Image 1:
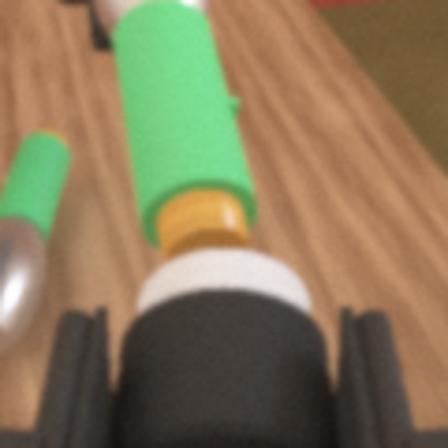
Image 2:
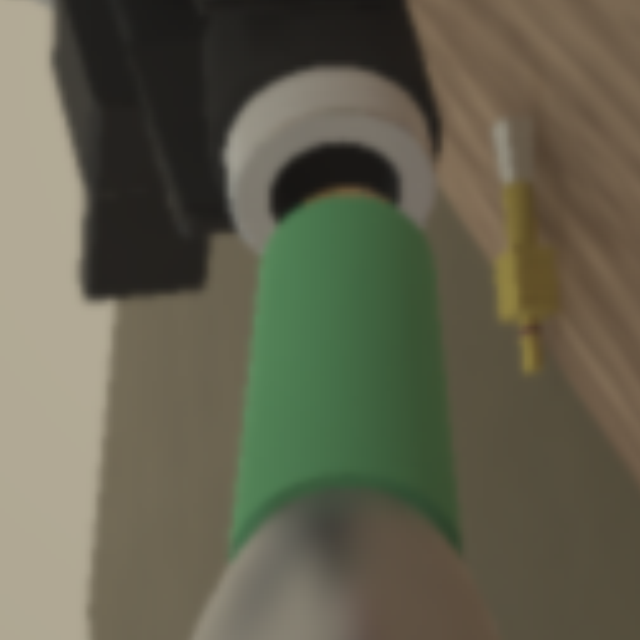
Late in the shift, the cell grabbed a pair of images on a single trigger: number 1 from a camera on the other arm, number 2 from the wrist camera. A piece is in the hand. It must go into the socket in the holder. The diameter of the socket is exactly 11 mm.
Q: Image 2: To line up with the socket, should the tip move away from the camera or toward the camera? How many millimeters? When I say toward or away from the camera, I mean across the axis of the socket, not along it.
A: Away, 1.8 mm

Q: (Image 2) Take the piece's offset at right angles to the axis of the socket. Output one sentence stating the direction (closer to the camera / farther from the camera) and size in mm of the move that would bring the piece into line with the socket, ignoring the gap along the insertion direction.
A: Move it 1.8 mm farther from the camera.

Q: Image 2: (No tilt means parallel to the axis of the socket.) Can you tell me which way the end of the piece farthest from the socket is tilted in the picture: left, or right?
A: Left

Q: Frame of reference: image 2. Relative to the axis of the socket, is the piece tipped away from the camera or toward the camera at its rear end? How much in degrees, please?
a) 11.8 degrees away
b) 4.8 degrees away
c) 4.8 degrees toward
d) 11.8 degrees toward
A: d

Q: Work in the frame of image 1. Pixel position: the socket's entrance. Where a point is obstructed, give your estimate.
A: [224, 308]

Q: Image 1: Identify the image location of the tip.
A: [207, 254]

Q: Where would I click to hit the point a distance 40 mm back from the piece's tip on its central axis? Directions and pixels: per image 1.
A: [161, 36]

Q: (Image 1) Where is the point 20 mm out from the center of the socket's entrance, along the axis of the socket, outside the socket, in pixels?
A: [224, 189]

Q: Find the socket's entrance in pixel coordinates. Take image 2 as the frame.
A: [335, 195]

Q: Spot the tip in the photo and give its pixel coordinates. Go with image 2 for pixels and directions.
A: [348, 240]

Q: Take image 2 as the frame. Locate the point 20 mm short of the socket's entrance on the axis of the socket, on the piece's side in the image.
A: [363, 357]

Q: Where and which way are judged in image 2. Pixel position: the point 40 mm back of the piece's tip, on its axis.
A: [346, 572]

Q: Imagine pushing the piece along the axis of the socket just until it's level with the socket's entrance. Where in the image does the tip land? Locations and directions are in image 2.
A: [337, 178]

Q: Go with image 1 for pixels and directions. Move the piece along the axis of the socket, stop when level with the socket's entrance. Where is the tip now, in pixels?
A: [206, 307]

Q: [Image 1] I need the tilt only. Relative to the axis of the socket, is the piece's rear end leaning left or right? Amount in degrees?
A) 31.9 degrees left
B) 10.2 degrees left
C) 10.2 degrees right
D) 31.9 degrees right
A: B

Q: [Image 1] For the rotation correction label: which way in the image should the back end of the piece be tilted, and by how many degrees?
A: Right, 10.2°
